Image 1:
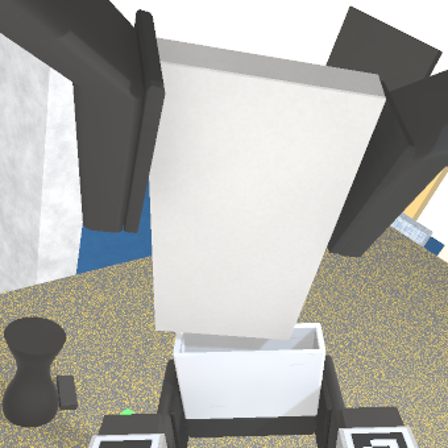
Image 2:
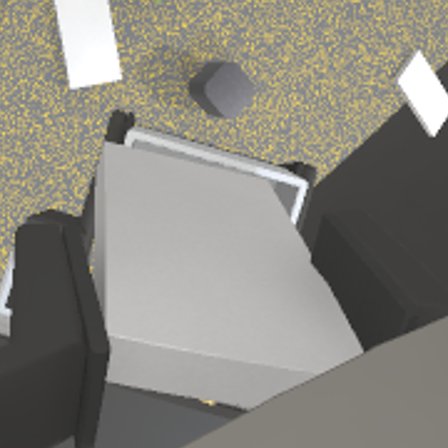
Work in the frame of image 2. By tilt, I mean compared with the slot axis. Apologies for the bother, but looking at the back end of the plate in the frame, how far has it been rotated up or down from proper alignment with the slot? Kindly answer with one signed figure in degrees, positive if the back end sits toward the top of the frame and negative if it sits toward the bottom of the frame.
-16°

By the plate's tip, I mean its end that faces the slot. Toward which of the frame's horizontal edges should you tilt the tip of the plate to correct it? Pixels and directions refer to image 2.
Toward the bottom edge

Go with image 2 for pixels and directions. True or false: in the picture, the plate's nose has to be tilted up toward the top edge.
False

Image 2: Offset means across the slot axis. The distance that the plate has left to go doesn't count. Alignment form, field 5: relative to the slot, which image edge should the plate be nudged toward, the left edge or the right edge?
Right edge

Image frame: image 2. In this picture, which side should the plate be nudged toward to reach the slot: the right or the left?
It should be nudged toward the right.

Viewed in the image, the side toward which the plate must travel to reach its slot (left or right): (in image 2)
Right

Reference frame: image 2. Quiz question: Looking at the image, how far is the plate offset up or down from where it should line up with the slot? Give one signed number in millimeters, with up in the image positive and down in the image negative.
+2.1 mm

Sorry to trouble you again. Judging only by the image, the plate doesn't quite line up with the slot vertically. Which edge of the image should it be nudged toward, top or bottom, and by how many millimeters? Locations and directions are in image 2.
Bottom, 2.1 mm

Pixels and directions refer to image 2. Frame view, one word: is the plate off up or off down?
up

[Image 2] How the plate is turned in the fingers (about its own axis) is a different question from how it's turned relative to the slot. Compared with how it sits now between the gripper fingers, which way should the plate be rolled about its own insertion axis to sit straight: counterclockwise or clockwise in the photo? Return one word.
counterclockwise

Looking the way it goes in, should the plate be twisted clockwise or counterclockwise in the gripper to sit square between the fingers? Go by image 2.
It should be twisted counterclockwise in the gripper.

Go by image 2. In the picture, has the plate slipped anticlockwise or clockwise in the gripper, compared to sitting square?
clockwise

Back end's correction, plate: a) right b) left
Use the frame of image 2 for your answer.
b
